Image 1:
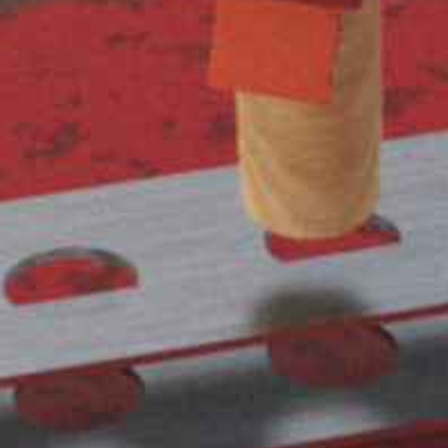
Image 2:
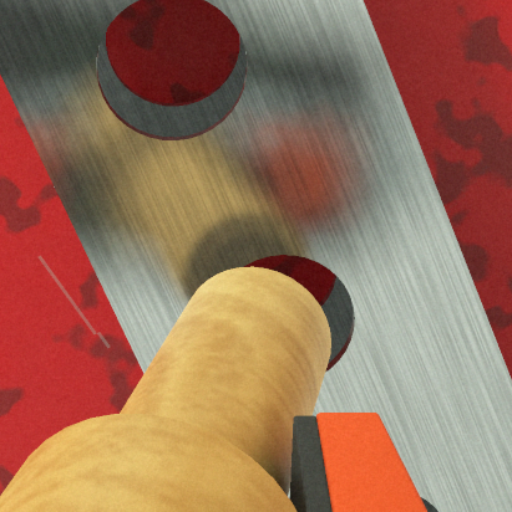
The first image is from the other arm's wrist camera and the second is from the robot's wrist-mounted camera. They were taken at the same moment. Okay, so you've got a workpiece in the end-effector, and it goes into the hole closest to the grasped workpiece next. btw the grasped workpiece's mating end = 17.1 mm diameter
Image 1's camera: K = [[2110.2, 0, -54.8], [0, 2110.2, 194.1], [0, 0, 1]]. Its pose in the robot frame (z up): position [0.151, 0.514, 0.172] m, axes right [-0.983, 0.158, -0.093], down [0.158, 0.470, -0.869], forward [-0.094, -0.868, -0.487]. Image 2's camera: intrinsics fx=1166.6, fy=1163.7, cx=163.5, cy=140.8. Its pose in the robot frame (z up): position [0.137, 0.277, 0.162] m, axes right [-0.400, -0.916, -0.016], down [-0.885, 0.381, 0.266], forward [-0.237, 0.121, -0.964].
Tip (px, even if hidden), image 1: [311, 201]
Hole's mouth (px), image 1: [332, 239]
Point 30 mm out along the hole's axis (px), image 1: [331, 26]
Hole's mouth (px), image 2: [283, 321]
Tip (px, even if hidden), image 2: [259, 329]
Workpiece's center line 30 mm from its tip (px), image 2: [196, 467]
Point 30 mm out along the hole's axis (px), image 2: [308, 449]
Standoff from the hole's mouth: 7 mm
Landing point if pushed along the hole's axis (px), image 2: [255, 304]
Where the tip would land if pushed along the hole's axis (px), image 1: [311, 252]
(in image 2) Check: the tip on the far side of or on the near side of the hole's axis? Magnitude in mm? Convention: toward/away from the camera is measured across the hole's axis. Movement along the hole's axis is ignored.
Near side, 3 mm
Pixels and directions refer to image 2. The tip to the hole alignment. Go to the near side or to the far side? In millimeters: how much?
Far side, 3 mm
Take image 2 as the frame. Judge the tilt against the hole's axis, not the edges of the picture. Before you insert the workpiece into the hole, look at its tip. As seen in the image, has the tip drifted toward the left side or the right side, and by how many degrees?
The right side, 14 degrees
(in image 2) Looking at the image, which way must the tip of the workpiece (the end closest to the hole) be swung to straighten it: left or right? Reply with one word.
left
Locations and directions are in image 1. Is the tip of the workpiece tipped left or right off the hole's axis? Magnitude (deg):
Right, 1 deg
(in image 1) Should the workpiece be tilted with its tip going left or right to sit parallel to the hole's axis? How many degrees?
Left, 1 deg
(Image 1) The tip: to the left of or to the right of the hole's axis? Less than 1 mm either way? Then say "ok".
Left
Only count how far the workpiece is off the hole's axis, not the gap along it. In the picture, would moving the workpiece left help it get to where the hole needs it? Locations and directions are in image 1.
No
